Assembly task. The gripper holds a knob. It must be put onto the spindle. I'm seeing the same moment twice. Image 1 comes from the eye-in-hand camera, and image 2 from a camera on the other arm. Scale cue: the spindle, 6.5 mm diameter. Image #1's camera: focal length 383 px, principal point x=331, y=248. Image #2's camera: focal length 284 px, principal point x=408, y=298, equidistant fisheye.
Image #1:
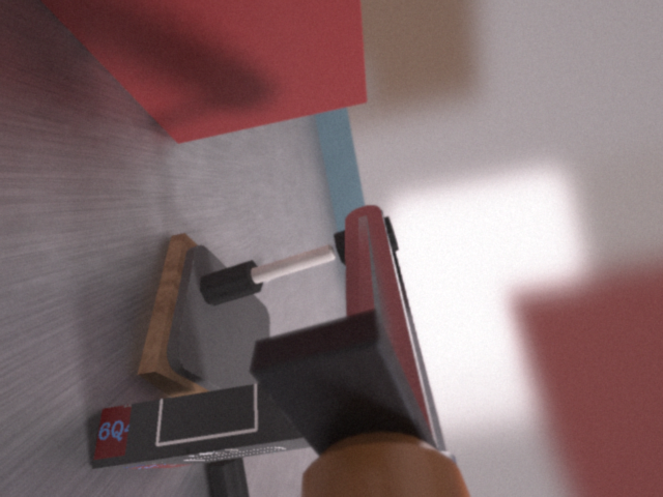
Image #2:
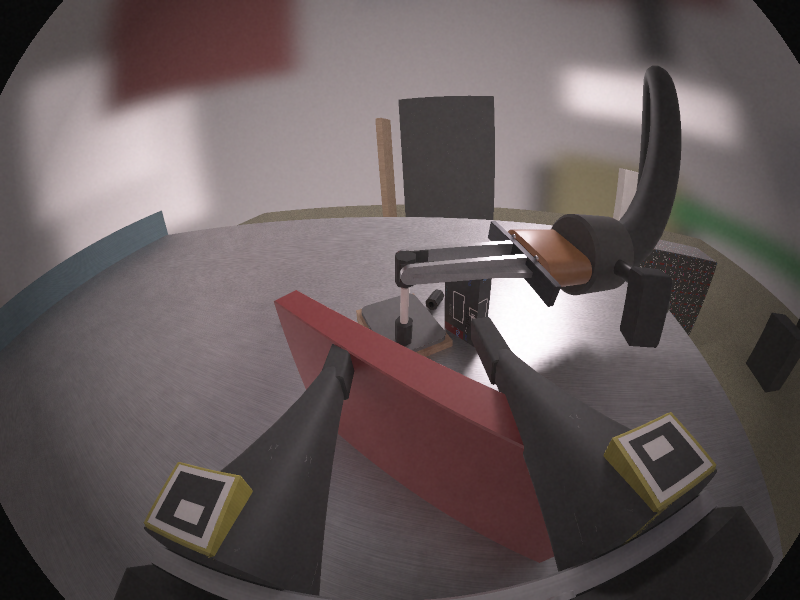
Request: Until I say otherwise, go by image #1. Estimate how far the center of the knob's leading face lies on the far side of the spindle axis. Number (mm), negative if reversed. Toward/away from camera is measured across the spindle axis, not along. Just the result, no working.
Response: 0.0
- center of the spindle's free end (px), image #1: x=333, y=251
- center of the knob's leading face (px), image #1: x=339, y=249
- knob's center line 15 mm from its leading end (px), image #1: x=375, y=238
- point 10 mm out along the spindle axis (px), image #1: x=357, y=244
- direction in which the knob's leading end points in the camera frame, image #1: [-0.93, 0.29, 0.21]
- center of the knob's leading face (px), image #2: x=405, y=282
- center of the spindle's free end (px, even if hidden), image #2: x=404, y=285
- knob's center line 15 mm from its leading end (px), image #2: x=405, y=264
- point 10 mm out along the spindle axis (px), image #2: x=405, y=274
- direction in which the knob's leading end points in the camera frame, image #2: [-0.03, 0.77, 0.63]
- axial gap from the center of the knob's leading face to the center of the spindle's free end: 2.7 mm
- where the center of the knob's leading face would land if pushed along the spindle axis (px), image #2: x=404, y=285
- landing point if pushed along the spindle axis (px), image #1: x=333, y=251
